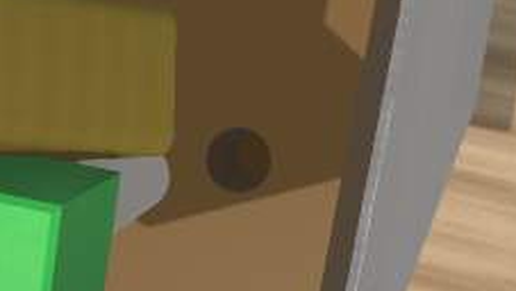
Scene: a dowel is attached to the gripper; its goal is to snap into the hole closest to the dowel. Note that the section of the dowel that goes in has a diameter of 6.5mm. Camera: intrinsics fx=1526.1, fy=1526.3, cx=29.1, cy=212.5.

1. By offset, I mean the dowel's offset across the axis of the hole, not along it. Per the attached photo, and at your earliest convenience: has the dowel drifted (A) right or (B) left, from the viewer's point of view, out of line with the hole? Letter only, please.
B
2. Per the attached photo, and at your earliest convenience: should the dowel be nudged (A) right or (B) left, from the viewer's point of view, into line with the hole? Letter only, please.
A
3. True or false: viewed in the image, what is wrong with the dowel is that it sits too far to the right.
False
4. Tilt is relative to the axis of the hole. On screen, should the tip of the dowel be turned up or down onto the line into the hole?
down
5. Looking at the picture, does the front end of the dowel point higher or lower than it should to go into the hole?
higher
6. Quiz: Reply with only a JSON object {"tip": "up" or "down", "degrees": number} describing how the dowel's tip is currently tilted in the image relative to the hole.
{"tip": "up", "degrees": 6}
